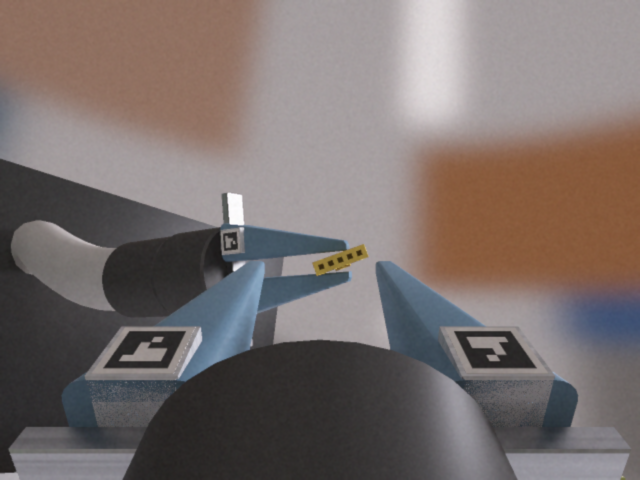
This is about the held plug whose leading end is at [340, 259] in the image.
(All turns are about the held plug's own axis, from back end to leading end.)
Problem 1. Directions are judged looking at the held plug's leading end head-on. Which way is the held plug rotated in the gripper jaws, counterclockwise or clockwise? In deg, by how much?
counterclockwise, 15.0 deg

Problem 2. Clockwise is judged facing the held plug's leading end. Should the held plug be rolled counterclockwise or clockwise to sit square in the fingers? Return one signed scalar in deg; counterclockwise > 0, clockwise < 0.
-15.0

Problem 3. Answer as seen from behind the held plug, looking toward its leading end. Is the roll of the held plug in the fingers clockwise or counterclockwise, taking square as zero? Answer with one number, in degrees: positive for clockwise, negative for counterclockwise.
15.0

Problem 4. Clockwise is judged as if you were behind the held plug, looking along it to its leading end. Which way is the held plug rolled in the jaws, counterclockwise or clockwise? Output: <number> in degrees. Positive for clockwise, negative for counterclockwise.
15.0
